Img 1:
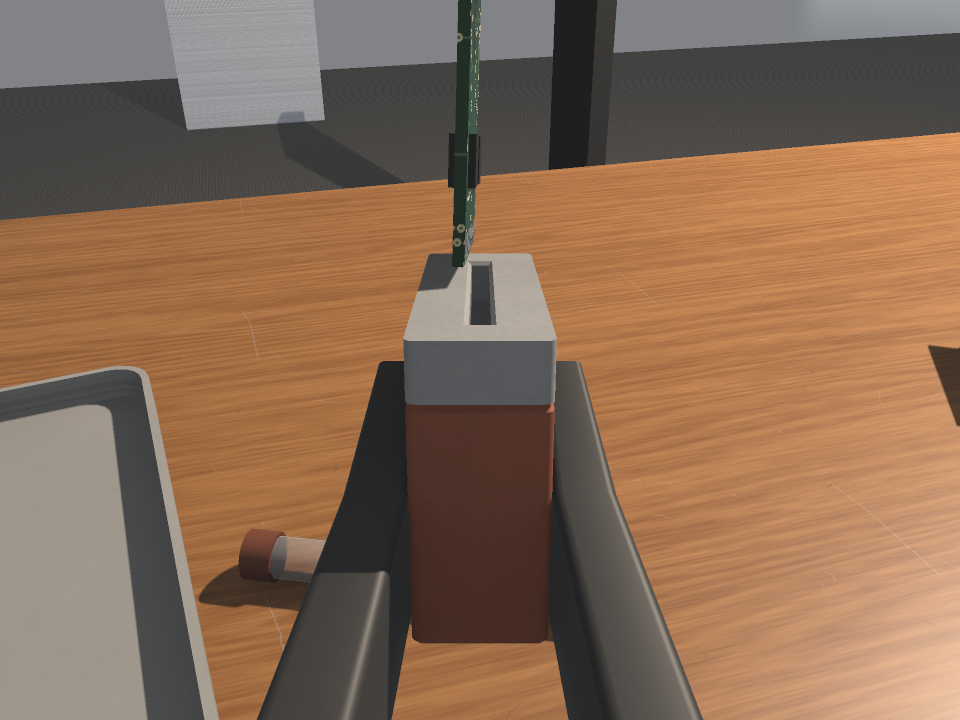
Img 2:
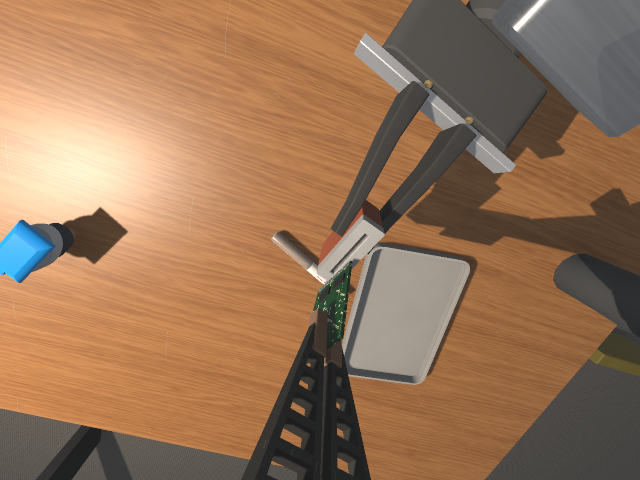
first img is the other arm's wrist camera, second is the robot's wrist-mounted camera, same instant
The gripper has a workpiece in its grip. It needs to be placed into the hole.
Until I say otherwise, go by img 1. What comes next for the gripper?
Tilt the workpiece's tail end 4° toward the viewer, pivoting on its tip. Move the workpiece 2.2 mm to the right and 17.7 mm toward the viewer. Then slide it straight in.
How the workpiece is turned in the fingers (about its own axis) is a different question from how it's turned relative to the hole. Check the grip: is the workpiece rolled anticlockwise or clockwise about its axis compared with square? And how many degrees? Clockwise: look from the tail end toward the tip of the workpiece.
6° anticlockwise
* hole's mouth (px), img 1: (479, 287)
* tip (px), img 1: (464, 252)
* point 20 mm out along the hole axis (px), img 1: (479, 128)
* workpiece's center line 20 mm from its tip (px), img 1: (468, 113)
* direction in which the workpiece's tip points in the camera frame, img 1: [-0.03, 0.97, 0.24]
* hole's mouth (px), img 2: (348, 255)
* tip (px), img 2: (334, 276)
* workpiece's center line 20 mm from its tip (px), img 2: (330, 298)
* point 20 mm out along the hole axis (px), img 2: (348, 274)
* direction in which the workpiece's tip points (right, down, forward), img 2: [0.17, -0.52, 0.84]
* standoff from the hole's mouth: 1.4 mm
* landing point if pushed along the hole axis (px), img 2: (334, 275)
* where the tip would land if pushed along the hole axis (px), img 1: (464, 261)
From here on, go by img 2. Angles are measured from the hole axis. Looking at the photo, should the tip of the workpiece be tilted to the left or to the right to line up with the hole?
To the left.
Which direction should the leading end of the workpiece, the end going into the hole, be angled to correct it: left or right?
left
